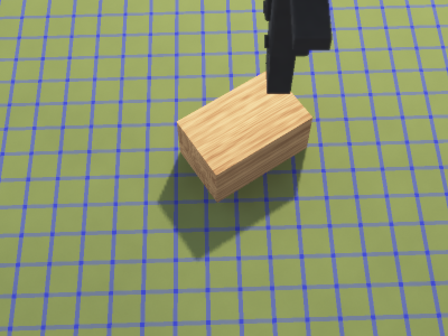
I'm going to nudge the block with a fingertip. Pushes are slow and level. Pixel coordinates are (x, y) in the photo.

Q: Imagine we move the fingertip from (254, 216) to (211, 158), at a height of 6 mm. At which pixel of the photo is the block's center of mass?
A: (244, 135)

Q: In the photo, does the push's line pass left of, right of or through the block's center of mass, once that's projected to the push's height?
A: Left of it

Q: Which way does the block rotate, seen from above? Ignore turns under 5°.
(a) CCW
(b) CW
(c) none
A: b
